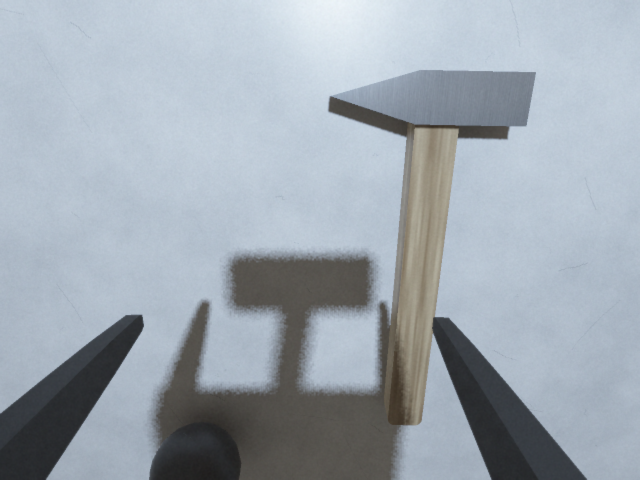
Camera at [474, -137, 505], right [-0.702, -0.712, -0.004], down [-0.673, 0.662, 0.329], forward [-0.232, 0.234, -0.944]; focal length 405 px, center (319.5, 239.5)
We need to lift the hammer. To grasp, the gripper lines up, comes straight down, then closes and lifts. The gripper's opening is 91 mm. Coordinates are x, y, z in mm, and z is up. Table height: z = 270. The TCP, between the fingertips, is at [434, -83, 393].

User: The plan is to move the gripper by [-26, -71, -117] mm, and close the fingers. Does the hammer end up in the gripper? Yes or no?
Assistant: Yes

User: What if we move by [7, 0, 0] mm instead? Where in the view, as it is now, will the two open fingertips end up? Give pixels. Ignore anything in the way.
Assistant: [125, 306] and [418, 309]

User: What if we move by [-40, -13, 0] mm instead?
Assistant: [264, 373] and [540, 375]

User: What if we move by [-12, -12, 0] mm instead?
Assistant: [197, 321] and [487, 323]

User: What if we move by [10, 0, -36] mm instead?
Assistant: [161, 257] and [393, 259]

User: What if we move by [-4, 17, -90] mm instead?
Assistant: [198, 257] and [368, 259]

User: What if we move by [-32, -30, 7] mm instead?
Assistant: [280, 337] and [586, 339]

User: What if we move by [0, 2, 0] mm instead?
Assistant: [138, 324] and [427, 327]
